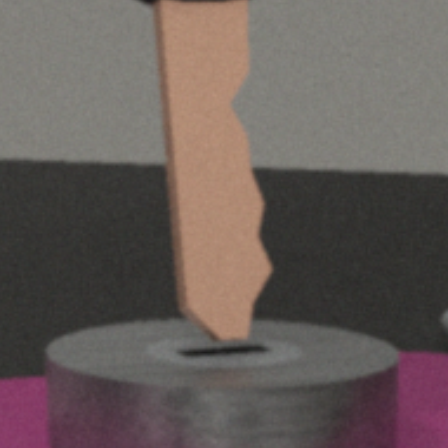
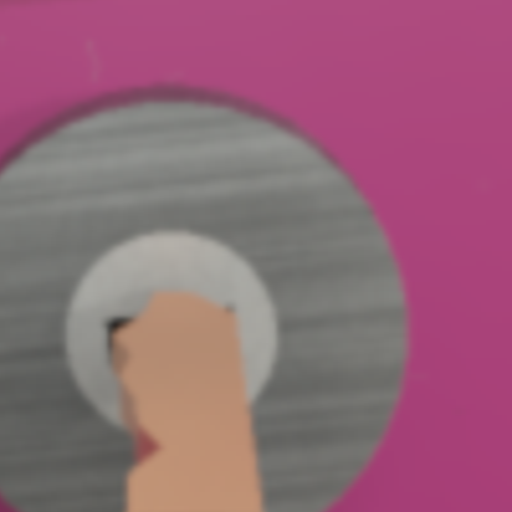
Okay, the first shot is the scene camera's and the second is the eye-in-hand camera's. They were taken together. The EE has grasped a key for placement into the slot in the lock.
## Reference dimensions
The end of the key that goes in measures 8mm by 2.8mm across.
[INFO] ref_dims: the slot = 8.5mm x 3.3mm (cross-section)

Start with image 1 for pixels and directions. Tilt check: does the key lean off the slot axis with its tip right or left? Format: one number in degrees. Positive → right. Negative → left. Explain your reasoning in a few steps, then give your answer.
Tip at [229, 339]
20 mm back along its center line: [210, 108]
If it were straight, that would be at [230, 107]
The difference has a component of 20.2 px left
At about 11.58 px/mm, that's 20.2 / 11.58 = 1.7 mm
Its tail end leans asin(1.7 / 20) = 5° that way, so its tip points right
=> +5
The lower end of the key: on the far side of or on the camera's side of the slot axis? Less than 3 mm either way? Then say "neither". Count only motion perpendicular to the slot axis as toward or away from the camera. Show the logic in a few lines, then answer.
Image 1: tip at [229, 339], slot at [223, 351]
Image 2: tip at [172, 311], slot at [171, 336]
Let g be the gap along the axis, d the offset away from image 1's camera, and s the offset to the right in image 1
s ≈ 0.6 mm
In image 1 it looks 1.0 mm out along the axis: 0.98 g + 0.19 d = 1.0
In image 2 it looks -1.6 mm out along the axis: 0.22 g + 0.89 d - 0.4 s = -1.6
Solving: g = 1.4 mm, d = -1.9 mm
=> neither
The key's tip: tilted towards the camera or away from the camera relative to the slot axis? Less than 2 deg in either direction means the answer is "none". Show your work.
If it were straight, the key would be seen about 79° from end-on
It's seen about 93° from end-on
Its tail end leans 93 - 79 = 14° away from the camera, so its tip points towards the camera
=> Towards
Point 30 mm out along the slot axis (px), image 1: [223, 0]
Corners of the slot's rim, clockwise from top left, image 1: [172, 351], [259, 345], [274, 351], [186, 358]
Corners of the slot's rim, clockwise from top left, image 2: [105, 319], [231, 305], [237, 353], [110, 367]
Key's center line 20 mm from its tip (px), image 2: [185, 467]
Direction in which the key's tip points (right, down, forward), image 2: [0.00, -0.34, 0.94]
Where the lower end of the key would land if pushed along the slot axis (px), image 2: [171, 306]
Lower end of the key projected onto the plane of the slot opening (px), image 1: [229, 355]
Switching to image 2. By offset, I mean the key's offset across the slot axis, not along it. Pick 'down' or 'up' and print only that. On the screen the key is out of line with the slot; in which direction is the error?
up
